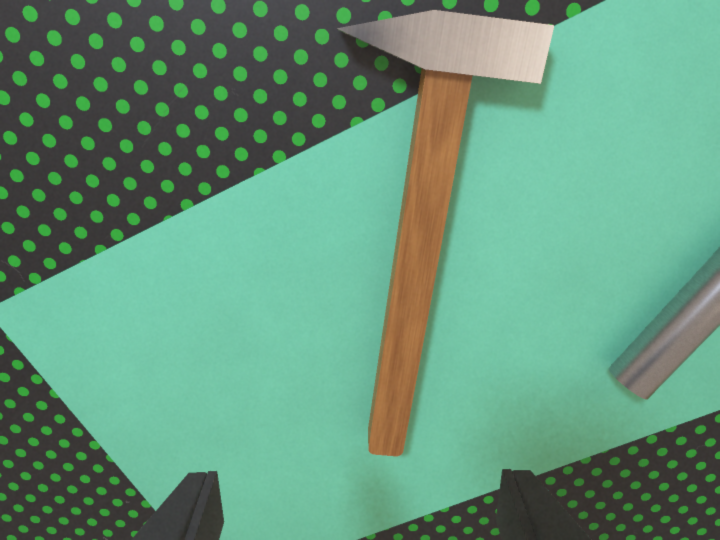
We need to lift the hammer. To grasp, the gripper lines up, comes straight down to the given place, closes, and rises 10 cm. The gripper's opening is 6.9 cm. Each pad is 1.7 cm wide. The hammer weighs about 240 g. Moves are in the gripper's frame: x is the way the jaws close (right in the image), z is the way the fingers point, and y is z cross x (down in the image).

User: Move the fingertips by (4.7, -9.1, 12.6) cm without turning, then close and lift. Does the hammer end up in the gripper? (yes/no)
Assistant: yes
